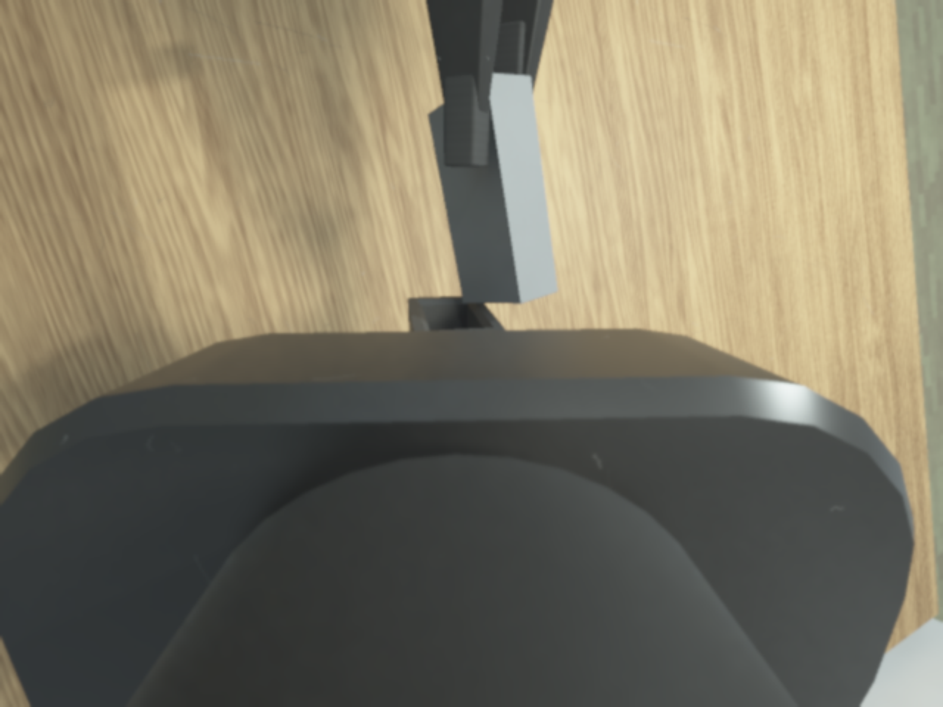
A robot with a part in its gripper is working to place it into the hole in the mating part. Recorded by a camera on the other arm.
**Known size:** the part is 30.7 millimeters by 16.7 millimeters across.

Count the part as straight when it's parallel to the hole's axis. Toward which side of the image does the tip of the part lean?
Right
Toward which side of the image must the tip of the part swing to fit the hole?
Left
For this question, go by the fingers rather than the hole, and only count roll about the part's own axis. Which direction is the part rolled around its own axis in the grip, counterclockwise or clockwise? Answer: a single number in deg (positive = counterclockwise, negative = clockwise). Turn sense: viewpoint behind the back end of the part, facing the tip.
-28
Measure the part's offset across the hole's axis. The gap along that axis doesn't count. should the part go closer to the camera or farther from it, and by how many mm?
closer to the camera, 5.1 mm
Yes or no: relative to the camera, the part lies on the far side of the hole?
Yes
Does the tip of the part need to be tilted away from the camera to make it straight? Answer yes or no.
yes
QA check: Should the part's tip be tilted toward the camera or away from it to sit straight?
The tip should be tilted 7° away from the camera.
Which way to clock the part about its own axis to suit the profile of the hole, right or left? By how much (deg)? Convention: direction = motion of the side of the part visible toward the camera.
Left, 27 degrees
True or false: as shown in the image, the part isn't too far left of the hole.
True
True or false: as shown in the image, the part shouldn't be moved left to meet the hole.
False
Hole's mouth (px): (451,312)
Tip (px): (507,297)
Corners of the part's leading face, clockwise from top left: (463,302), (497,292), (557,291), (521,304)
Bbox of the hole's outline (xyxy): [421, 299, 486, 328]
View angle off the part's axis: 81 degrees
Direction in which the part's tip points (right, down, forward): [0.19, 0.95, 0.26]
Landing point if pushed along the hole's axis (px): (507,309)
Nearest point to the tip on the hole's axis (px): (451,300)
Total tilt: 14 degrees
